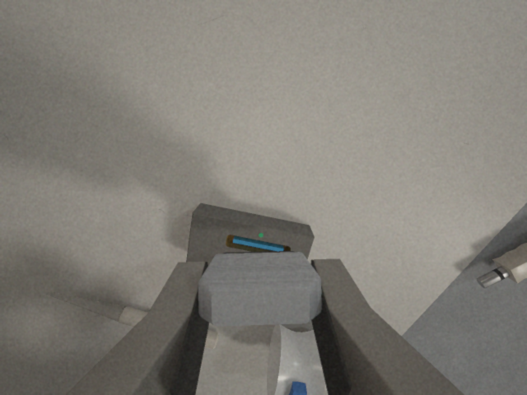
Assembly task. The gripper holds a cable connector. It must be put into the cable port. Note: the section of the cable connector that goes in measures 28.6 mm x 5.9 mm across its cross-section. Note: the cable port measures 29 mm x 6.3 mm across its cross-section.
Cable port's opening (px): (258,246)
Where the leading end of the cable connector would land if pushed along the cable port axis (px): (260,241)
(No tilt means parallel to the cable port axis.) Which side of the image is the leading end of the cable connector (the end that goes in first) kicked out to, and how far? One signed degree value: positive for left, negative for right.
2°
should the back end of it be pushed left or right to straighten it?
left
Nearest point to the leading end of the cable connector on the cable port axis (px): (256,264)
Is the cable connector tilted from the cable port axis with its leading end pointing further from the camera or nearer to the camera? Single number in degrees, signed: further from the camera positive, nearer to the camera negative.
16
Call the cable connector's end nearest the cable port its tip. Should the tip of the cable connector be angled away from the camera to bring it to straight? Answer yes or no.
no
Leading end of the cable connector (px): (259,259)
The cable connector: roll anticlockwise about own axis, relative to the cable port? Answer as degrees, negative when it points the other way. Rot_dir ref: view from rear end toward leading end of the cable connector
13
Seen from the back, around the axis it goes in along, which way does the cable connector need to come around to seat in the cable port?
Clockwise
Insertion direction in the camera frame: [0.02, -0.31, 0.95]
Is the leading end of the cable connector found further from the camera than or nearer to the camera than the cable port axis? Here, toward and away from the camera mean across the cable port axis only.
Nearer
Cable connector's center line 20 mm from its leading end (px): (259,278)
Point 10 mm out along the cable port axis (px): (257,259)
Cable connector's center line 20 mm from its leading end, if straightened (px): (256,295)
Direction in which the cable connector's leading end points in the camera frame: [-0.03, -0.03, 1.00]
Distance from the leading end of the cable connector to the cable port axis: 3 mm
